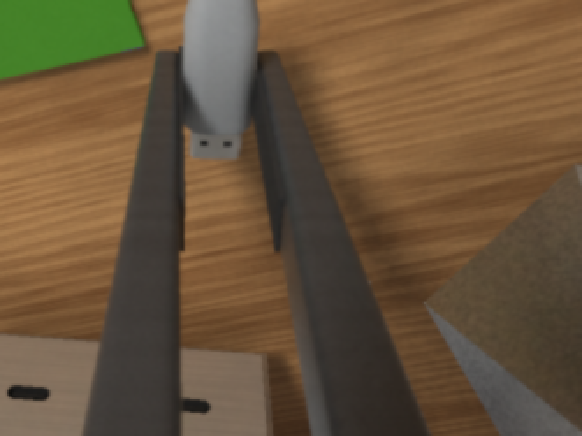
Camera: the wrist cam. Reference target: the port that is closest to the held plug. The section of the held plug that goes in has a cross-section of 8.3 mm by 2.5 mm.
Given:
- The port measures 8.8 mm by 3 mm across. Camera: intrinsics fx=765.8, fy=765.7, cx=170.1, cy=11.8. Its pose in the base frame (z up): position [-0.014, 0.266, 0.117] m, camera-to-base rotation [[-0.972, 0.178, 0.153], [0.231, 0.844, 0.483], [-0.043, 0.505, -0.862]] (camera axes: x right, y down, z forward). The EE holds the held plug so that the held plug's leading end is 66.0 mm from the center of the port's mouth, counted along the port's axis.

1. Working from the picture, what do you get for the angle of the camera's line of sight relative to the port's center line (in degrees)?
33

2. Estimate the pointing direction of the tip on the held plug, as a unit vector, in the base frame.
[0.24, 0.97, 0.00]

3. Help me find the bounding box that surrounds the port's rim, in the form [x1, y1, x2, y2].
[167, 397, 210, 413]

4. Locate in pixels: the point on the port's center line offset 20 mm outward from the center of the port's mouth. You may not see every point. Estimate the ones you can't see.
(197, 342)

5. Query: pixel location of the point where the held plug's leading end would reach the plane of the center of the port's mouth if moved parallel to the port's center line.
(185, 401)

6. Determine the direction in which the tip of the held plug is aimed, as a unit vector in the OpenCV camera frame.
[-0.01, 0.86, 0.51]

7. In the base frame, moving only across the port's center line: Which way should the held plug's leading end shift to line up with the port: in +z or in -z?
+z

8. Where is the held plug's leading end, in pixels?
(214, 154)

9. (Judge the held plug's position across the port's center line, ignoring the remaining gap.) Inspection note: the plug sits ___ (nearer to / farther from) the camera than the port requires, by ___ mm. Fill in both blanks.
Farther from, 0.8 mm

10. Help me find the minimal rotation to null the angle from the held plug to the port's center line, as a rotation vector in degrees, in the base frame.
[0, 0, -3]

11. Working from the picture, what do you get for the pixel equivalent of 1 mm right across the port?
4.9

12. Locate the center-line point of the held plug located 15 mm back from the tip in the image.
(218, 78)

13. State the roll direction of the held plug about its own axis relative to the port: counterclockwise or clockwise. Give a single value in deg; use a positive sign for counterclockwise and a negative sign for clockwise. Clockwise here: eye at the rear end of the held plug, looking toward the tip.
+2

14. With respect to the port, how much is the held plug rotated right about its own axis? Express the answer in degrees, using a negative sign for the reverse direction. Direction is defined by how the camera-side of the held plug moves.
+2

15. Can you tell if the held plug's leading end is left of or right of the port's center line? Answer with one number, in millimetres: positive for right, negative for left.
-0.9

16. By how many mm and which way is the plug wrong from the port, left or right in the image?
0.9 mm left

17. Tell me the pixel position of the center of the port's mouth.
(189, 405)

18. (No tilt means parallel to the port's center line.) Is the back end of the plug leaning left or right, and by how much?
Left, 3°

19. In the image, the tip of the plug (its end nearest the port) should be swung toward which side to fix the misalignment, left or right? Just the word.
left

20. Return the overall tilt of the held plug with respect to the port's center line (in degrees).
3
